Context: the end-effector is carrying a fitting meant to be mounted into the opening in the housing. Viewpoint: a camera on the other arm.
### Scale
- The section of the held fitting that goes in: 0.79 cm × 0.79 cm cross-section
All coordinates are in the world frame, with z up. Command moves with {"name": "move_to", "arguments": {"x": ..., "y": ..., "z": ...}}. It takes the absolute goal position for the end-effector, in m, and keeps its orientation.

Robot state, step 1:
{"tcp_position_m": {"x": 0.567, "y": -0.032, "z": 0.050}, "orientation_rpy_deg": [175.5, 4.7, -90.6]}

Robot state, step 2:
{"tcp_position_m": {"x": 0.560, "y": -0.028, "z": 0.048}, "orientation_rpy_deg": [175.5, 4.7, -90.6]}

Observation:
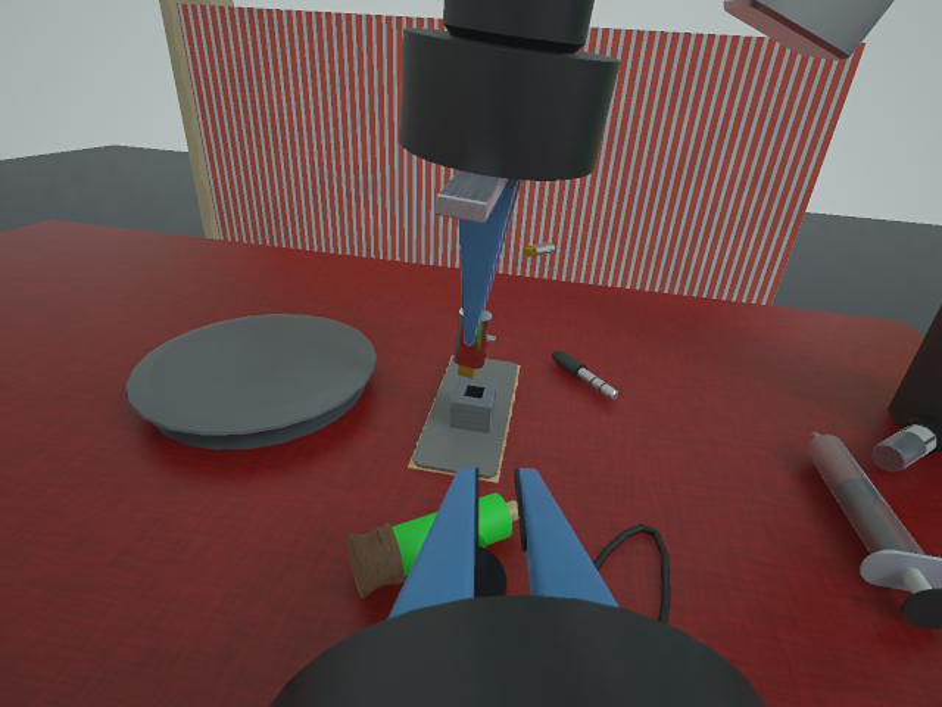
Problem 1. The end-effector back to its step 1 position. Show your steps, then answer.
Now at {"x": 0.560, "y": -0.028, "z": 0.048}
Move by {"x": 0.007, "y": -0.004, "z": 0.002}
x: 0.560 + 0.007 = 0.567
y: -0.028 - 0.004 = -0.032
z: 0.048 + 0.002 = 0.050
=> {"name": "move_to", "arguments": {"x": 0.567, "y": -0.032, "z": 0.050}}
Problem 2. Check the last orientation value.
[175.5, 4.7, -90.6]
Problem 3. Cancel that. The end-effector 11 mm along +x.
{"name": "move_to", "arguments": {"x": 0.571, "y": -0.028, "z": 0.048}}
